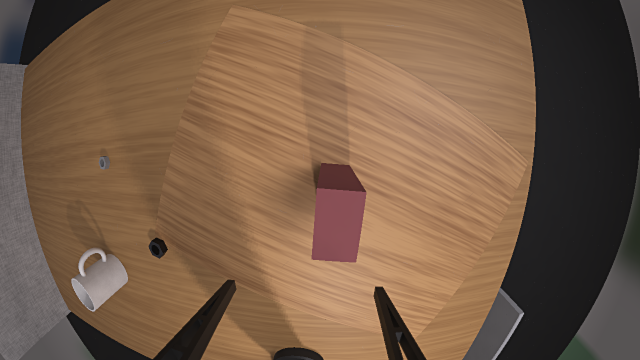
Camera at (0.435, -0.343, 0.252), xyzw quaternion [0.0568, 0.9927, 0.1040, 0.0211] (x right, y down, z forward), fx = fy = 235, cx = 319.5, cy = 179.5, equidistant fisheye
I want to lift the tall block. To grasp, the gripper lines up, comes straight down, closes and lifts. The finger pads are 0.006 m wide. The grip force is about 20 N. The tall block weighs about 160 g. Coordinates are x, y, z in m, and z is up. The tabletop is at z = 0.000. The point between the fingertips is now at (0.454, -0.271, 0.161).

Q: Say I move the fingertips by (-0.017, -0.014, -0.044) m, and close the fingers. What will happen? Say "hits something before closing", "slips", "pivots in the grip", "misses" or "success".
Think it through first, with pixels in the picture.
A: Open fingertips: (278, 225) and (387, 226)
Their height above the table: 0.118 m
Way in: clear.
Between the pads: nothing. They close 0.005 m short of it.
Answer: misses
